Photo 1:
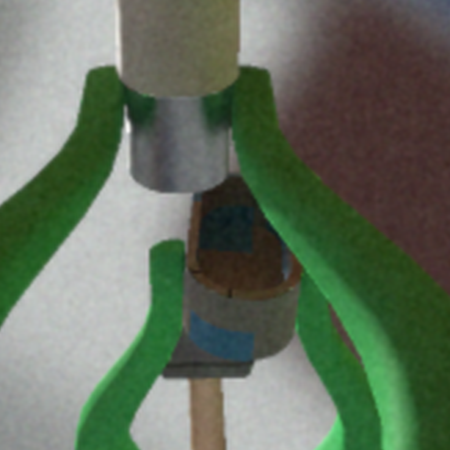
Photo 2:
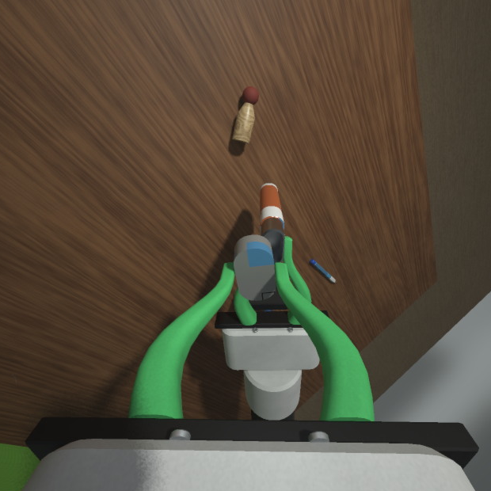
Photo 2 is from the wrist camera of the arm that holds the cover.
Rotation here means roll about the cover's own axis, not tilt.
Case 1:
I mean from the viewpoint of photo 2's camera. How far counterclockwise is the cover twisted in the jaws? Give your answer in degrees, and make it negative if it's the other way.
6
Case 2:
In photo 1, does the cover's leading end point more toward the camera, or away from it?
Toward
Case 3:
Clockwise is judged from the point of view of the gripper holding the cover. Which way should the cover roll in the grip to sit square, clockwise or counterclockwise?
Clockwise
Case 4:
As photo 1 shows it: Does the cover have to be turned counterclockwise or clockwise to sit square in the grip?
Counterclockwise
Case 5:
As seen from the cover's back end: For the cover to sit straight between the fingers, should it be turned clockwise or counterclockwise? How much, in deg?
Clockwise, 6 deg
